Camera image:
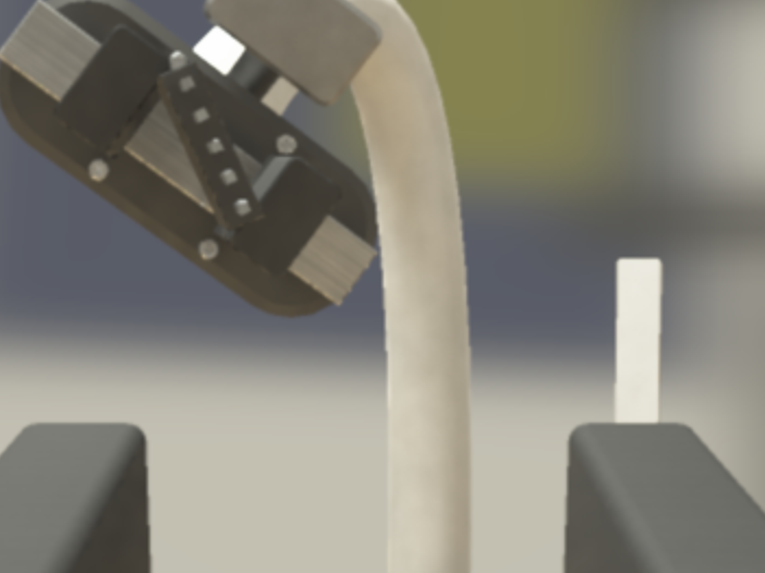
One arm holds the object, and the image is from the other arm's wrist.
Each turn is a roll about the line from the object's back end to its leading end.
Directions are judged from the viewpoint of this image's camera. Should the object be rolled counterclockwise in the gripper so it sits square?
Yes
